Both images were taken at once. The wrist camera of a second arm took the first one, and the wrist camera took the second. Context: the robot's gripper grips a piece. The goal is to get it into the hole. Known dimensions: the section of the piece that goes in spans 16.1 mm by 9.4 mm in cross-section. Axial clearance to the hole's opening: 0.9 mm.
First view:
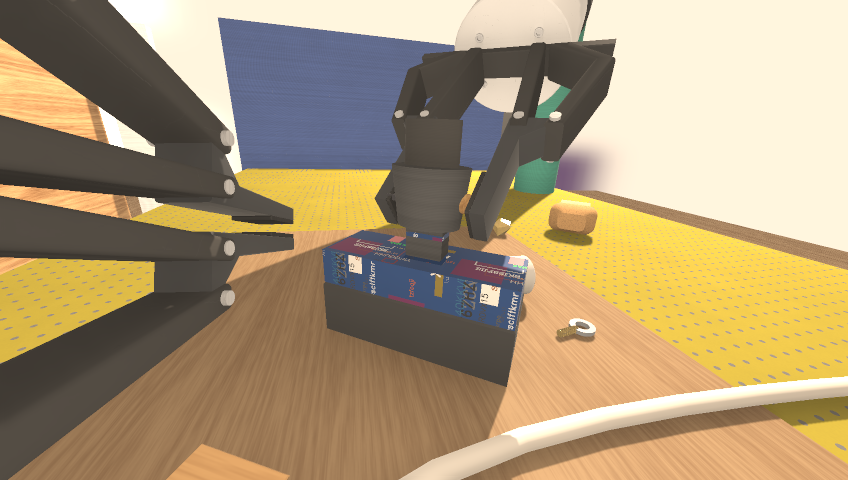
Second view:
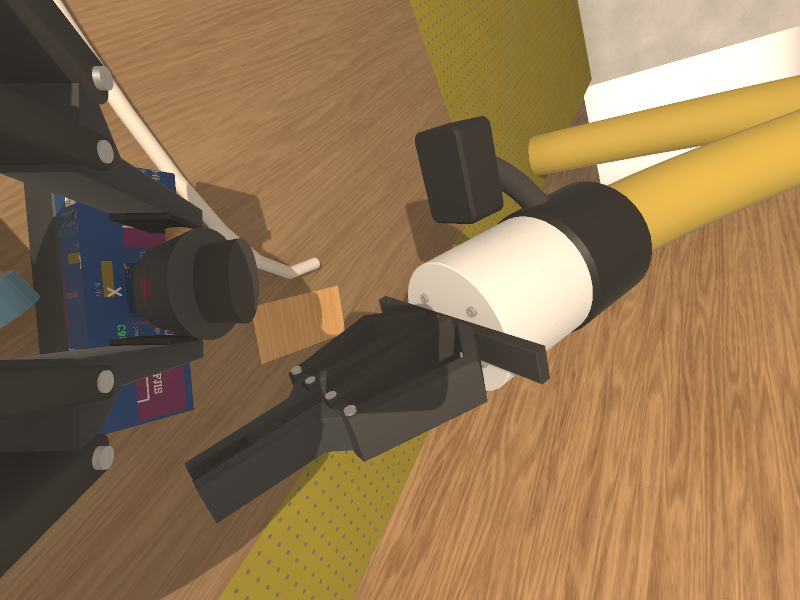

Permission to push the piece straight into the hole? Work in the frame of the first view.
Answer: Yes. It's lined up and straight, so slide it straight in.

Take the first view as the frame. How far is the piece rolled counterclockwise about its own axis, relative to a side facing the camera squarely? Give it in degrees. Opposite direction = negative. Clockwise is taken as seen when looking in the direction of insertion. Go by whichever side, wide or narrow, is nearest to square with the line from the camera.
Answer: -21

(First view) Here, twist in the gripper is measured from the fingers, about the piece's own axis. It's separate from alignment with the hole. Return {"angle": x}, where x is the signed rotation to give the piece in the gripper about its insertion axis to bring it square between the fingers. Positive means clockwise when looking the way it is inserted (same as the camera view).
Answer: {"angle": 4}

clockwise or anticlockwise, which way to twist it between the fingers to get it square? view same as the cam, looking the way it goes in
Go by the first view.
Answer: clockwise
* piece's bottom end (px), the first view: (426, 254)
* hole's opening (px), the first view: (426, 256)
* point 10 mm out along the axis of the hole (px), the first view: (427, 235)
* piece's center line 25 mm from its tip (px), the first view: (429, 198)
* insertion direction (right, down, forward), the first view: [-0.04, 0.94, 0.34]
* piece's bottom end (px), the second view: (145, 289)
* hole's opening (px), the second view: (144, 289)
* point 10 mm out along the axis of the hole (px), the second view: (159, 288)
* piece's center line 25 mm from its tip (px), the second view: (184, 286)
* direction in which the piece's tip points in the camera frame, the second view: [-0.81, 0.03, 0.59]
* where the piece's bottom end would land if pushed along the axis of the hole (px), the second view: (144, 289)
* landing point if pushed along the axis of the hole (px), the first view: (426, 256)

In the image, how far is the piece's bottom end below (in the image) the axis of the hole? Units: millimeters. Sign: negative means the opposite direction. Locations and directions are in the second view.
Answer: 0.0

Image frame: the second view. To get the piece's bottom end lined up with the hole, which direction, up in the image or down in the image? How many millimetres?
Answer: 0.0 mm
